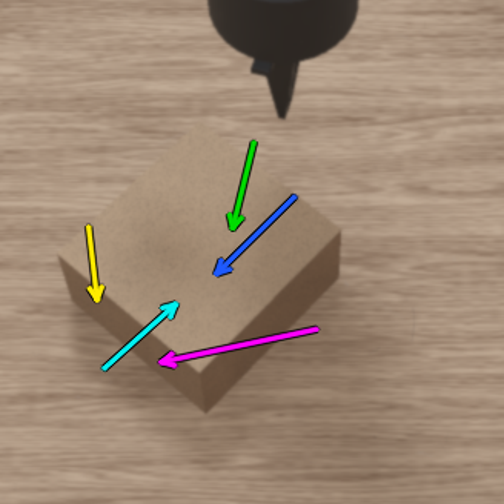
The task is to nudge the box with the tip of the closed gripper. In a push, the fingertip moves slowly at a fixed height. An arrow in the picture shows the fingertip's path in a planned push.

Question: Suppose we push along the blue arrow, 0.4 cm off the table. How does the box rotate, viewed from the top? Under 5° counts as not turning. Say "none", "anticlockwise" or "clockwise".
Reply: none
